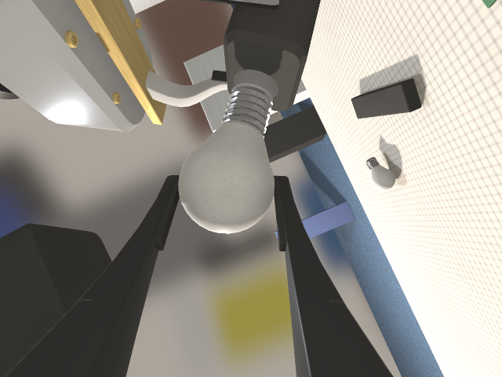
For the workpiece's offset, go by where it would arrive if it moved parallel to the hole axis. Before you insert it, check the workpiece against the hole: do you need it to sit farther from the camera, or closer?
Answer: Farther
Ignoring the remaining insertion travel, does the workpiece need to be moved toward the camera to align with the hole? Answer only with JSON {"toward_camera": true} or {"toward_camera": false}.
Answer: {"toward_camera": false}
